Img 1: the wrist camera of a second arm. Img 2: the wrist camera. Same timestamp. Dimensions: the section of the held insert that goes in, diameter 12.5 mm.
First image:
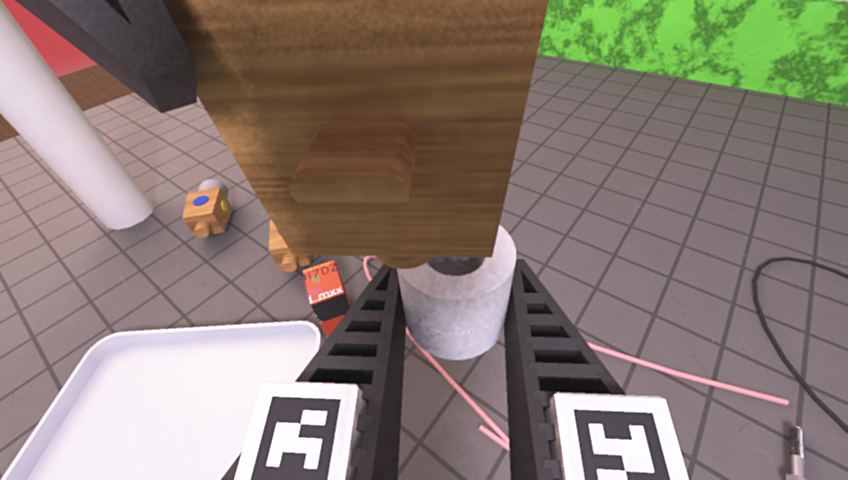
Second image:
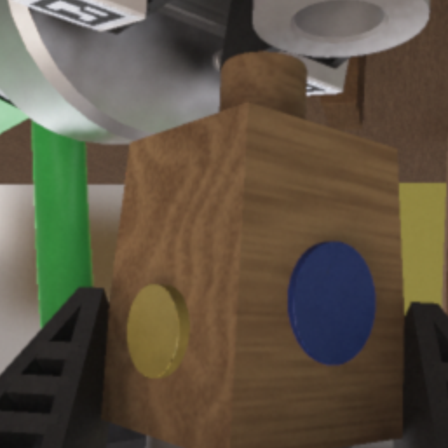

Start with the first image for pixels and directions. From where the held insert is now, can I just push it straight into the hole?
No. Shift the held insert 9.5 mm to the right and 5.0 mm further from the camera. Then guide it straight in.
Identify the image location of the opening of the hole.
(454, 250)
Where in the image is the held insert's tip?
(406, 244)
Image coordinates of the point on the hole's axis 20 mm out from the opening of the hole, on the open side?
(455, 170)
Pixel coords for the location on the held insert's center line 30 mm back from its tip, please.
(385, 81)
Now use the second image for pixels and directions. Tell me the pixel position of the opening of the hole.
(338, 22)
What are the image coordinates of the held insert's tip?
(264, 68)
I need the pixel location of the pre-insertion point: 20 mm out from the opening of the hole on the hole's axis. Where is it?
(333, 157)
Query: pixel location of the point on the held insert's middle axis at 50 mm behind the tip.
(249, 417)
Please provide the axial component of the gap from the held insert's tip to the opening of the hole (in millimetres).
7.6 mm
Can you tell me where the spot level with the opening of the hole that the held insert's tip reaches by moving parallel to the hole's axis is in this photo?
(266, 16)
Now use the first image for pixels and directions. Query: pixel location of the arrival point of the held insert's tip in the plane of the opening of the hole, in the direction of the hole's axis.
(409, 270)
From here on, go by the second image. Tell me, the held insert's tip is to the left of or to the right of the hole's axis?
left
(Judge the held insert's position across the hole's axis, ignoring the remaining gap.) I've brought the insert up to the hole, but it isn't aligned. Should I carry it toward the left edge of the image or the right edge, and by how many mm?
The right edge, 10.4 mm
